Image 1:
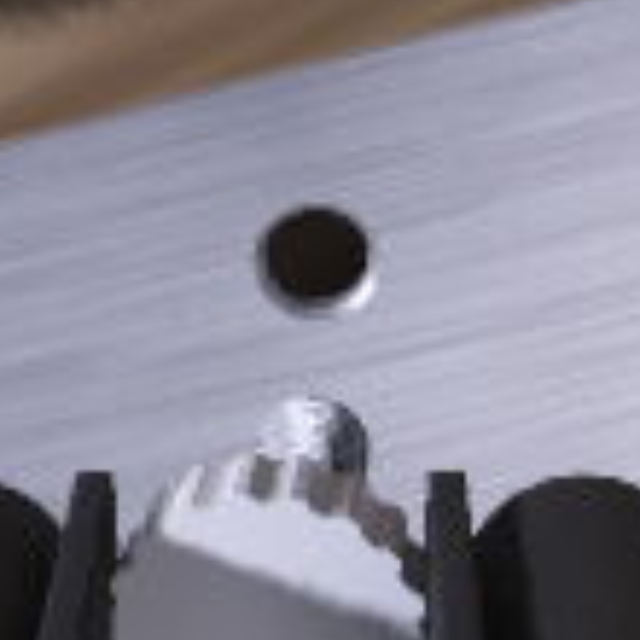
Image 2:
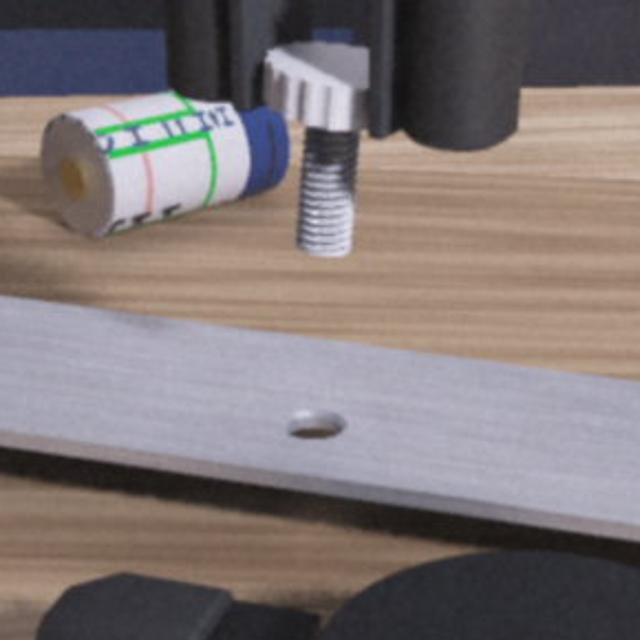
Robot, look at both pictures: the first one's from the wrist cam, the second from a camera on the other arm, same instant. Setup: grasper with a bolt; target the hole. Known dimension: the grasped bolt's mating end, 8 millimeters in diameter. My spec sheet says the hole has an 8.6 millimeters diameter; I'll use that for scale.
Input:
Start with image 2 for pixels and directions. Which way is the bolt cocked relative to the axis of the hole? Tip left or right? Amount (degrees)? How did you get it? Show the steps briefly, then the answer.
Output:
Tip at [322, 246]
20 mm back along its center line: [334, 107]
If it were straight, that would be at [322, 103]
The difference has a component of 12.4 px right
At about 7.46 px/mm, that's 12.4 / 7.46 = 1.7 mm
Its back end leans asin(1.7 / 20) = 5° that way, so its tip points left
So: left, 5 degrees

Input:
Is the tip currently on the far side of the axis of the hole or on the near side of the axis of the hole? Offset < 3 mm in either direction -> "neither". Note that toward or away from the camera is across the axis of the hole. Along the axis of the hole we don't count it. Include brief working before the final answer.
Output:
Image 2: tip at [322, 246], hole at [313, 424]
Image 1: tip at [314, 445], hole at [317, 262]
Let g be the gap along the axis, d the offset away from image 2's camera, and s the offset to the right in image 2
s ≈ 1.4 mm
In image 2 it looks 25.1 mm out along the axis: 0.9 g + 0.44 d = 25.1
In image 1 it looks 12.5 mm out along the axis: 0.37 g + 0.78 d + 0.51 s = 12.5
Solving: g = 26.7 mm, d = 2.4 mm
So: neither

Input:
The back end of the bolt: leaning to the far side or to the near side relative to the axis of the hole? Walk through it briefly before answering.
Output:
If it were straight, the bolt would be seen about 70° from end-on
It's seen about 67° from end-on
Its back end leans 70 - 67 = 3° to the near side, so its tip points to the far side
So: near side

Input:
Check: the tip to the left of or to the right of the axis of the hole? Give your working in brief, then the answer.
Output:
Tip at [322, 246], hole at [313, 424]
Gap along the axis ≈ 26.9 mm
Pushed straight in, it lands at [322, 417]
Its miss has a component of 9.4 px right
Scale that way ≈ 6.68 px/mm
Offset = 9.4 / 6.68 = 1.4 mm
So: right

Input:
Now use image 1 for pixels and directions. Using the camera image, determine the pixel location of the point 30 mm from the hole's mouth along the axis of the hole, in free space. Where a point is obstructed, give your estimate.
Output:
[314, 431]

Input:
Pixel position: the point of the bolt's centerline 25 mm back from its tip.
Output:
[267, 634]

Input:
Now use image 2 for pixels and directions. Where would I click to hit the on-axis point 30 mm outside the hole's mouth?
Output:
[312, 230]

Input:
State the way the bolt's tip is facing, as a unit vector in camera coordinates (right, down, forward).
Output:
[-0.14, 0.81, 0.57]

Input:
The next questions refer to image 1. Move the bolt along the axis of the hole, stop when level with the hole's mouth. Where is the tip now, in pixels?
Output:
[317, 293]

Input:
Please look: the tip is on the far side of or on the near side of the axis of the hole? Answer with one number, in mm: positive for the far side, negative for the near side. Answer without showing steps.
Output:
2.7

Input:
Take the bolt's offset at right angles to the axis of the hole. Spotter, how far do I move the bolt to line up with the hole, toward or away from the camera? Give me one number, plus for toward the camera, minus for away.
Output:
+2.7 mm
